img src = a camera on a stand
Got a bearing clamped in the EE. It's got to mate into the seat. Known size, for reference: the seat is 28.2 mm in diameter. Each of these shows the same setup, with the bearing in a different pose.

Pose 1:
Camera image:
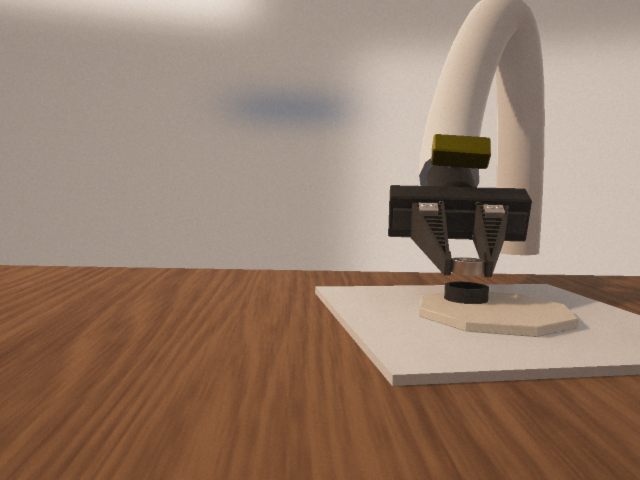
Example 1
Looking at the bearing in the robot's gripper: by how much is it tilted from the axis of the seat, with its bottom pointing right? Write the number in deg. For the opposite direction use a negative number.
0
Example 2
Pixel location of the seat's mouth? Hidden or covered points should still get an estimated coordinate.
(466, 285)

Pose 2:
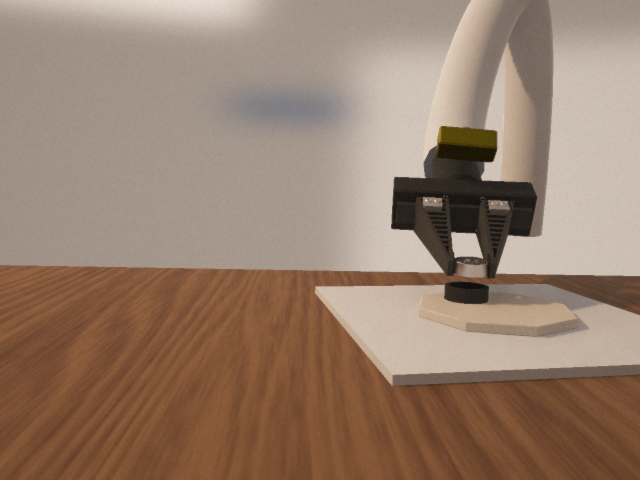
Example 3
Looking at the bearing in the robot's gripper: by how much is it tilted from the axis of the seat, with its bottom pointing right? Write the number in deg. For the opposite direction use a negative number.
-1
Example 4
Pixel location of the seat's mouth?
(466, 285)
